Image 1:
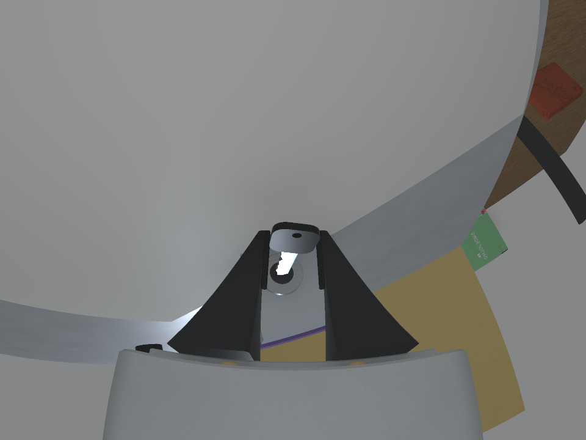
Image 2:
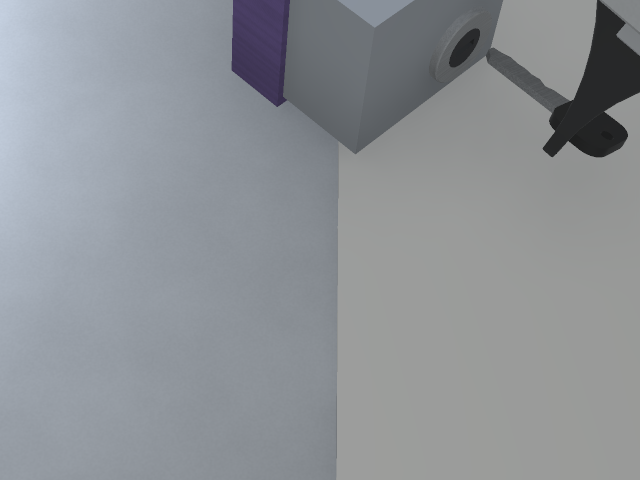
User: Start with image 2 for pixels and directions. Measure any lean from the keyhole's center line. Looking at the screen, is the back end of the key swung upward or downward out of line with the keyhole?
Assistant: downward

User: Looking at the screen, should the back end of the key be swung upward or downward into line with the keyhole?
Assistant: upward

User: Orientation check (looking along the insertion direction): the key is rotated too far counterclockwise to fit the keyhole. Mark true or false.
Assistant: False

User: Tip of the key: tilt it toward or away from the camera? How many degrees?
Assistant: Toward, 1.8°

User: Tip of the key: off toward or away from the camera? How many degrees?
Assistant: Away, 1.8°

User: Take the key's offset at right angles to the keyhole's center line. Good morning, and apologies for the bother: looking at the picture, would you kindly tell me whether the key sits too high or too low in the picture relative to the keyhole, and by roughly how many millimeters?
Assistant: Too high, by 3.6 mm

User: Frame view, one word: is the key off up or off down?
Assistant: up
